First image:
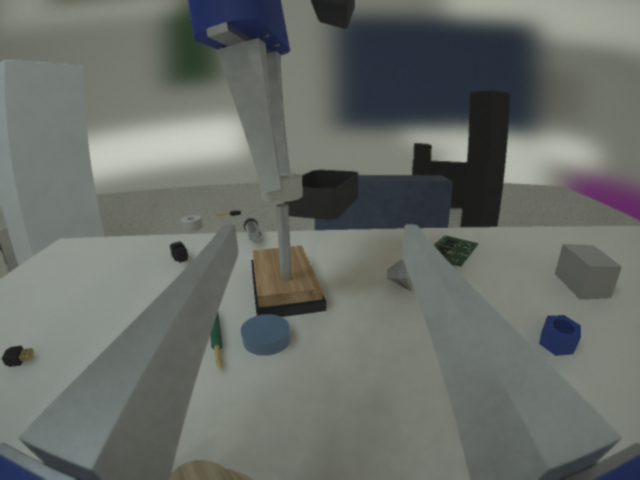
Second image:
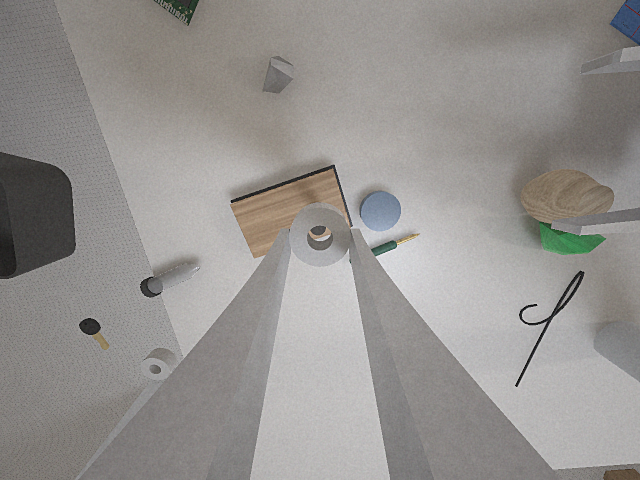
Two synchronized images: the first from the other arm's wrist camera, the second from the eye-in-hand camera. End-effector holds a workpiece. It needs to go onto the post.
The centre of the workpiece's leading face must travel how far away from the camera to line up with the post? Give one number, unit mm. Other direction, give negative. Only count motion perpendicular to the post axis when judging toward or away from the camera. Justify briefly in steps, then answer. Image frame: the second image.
The second image: leading end at [320, 229], post at [317, 227]
The first image: leading end at [281, 196], post at [281, 205]
Let g be the gap along the axis, d the offset away from the second image's camera, and s the offset to the right in the second image
s ≈ 1.3 mm
In the second image it looks 1.3 mm out along the axis: 0.27 g + 0.96 d - 0.02 s = 1.3
In the first image it looks 6.6 mm out along the axis: 0.96 g + 0.06 d - 0.26 s = 6.6
Solving: g = 7.3 mm, d = -0.7 mm
Answer: 0.7
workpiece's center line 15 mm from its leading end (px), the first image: [280, 178]
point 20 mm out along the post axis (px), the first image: [280, 180]
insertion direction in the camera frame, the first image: [0.02, 0.93, 0.37]
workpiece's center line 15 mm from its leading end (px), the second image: [319, 237]
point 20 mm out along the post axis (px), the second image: [317, 237]
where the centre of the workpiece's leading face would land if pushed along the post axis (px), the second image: [320, 226]
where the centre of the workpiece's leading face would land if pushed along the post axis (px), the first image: [282, 205]
